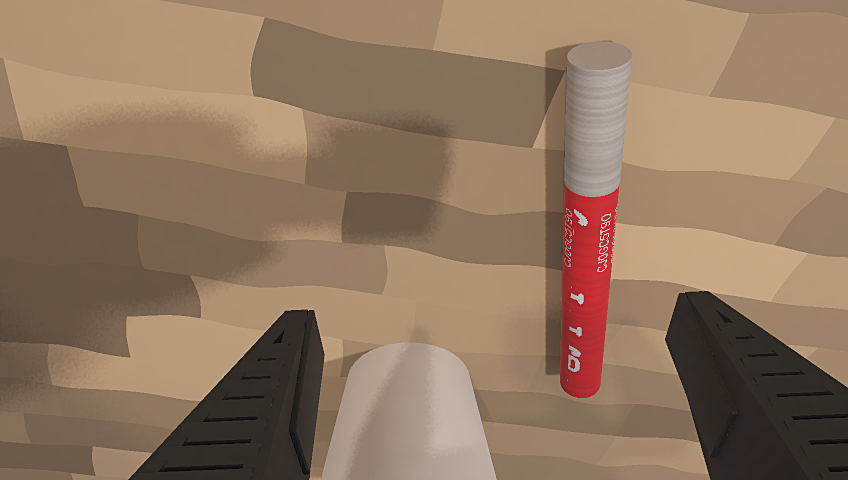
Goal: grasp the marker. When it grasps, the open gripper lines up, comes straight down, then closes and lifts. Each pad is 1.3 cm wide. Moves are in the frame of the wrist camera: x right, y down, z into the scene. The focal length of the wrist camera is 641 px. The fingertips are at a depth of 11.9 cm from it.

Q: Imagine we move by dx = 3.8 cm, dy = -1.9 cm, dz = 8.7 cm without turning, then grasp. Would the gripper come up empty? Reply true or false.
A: false
